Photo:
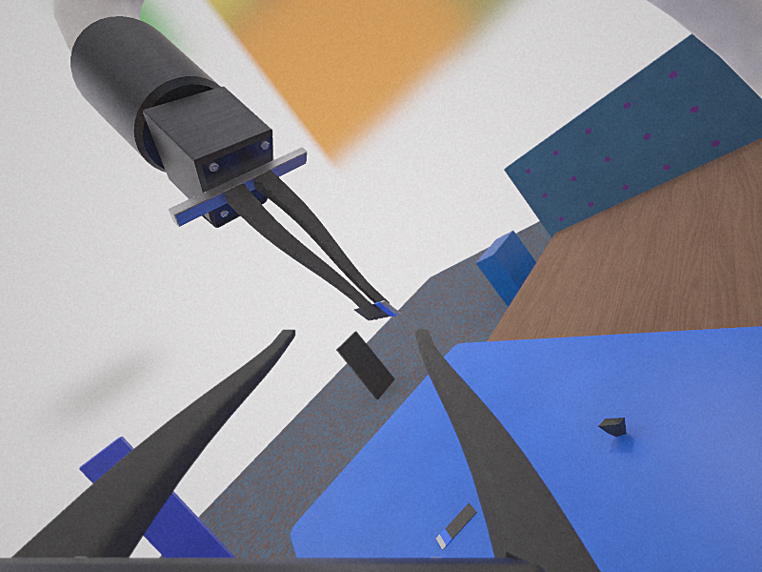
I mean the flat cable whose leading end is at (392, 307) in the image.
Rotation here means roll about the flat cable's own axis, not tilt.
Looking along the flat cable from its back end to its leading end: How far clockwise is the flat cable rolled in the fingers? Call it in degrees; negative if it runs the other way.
18
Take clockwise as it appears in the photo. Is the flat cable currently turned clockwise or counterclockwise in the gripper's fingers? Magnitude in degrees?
18° counterclockwise
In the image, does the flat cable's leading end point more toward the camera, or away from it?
Toward
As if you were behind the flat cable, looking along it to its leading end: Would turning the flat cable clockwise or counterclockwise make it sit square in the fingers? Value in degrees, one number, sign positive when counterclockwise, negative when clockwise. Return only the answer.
18
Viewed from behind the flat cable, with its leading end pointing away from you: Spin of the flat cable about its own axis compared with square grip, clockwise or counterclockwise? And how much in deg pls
18° clockwise
